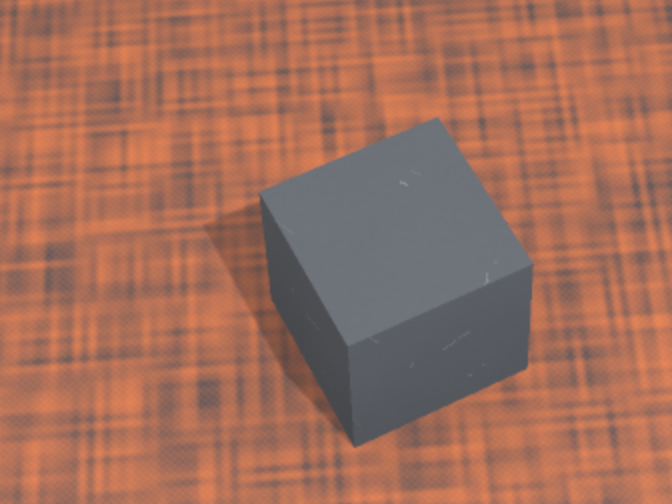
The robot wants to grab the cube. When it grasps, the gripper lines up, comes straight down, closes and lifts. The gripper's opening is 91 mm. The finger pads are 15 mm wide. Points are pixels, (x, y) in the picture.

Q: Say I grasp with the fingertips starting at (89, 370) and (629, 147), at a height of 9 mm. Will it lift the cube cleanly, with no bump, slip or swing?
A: Yes
